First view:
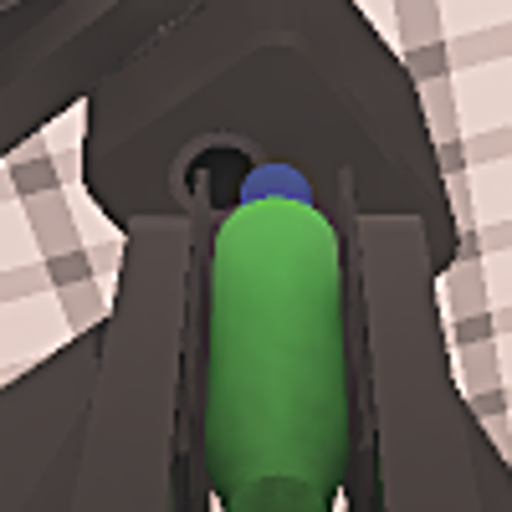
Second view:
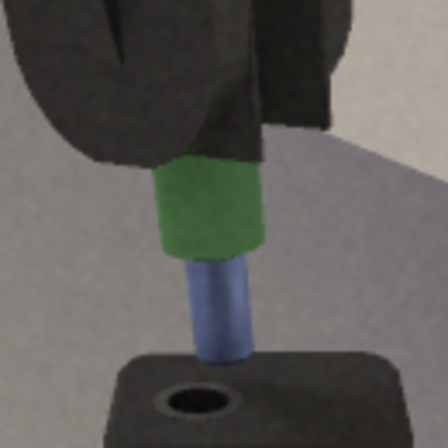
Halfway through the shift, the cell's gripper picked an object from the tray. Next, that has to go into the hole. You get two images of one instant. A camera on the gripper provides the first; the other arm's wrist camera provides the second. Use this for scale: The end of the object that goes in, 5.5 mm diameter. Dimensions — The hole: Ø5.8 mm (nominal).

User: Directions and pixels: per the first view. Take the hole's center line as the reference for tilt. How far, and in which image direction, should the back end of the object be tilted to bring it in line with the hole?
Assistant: 3° to the right
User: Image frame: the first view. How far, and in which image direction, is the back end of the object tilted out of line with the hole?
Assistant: 3° to the left
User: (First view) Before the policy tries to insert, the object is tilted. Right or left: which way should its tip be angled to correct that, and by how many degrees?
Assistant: Left, 3 degrees
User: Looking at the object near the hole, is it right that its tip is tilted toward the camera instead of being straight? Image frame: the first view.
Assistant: No
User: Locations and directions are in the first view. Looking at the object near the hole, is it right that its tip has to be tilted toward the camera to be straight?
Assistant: Yes
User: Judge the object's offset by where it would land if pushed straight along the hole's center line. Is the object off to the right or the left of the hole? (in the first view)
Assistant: It's off to the right.
